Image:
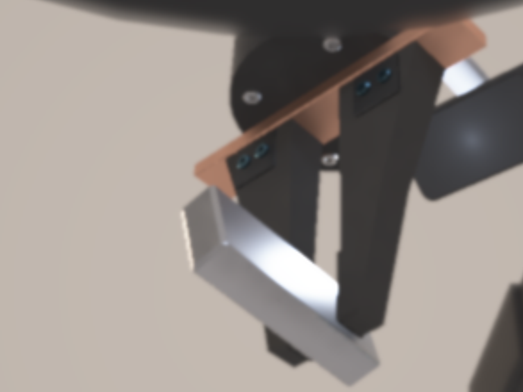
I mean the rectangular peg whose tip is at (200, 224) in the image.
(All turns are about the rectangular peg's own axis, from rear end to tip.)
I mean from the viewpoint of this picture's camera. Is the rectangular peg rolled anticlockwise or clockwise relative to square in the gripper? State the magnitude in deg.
Anticlockwise, 17°
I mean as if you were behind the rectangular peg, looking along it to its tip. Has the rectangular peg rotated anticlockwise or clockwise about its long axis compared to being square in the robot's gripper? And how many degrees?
Clockwise, 17°
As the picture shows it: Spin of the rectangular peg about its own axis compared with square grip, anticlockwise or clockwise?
Anticlockwise
